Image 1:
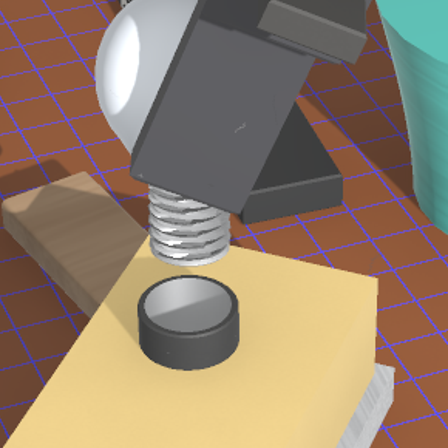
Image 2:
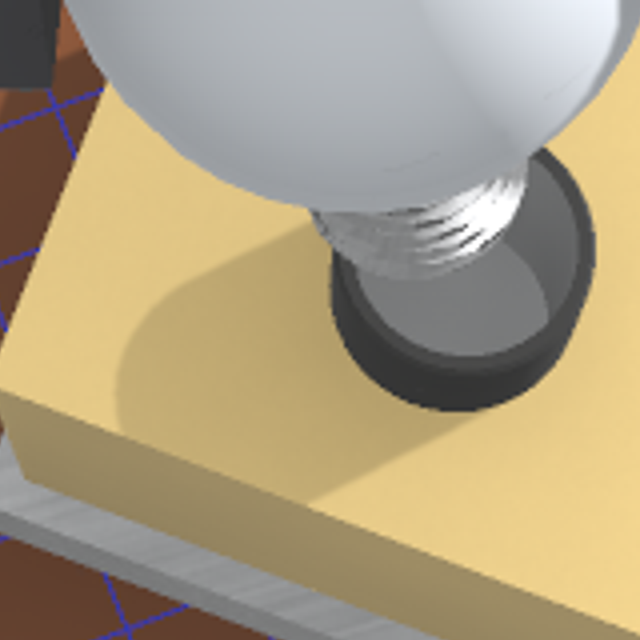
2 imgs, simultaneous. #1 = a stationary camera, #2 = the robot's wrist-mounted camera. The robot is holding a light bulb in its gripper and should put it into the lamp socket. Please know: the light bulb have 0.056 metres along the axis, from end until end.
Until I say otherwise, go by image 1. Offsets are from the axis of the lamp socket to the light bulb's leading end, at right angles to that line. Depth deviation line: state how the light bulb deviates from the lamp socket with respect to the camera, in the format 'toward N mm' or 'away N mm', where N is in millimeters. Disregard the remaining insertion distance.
away 4.7 mm

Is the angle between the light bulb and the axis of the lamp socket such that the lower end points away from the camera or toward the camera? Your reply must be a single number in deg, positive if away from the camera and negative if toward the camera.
-9

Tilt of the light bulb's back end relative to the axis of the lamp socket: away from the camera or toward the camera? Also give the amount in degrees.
9° away
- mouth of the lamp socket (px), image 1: (188, 304)
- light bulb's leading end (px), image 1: (190, 249)
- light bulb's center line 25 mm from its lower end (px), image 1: (187, 137)
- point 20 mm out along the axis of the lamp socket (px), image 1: (185, 226)
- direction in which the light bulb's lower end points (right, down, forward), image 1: [-0.01, 0.83, 0.55]
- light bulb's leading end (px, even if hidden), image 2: (416, 175)
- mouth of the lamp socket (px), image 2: (465, 244)
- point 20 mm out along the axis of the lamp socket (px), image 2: (493, 127)
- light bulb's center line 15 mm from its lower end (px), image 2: (396, 76)
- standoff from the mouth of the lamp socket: 10.8 mm
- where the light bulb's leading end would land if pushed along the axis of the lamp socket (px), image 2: (406, 236)
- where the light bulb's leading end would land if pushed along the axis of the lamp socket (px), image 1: (191, 290)
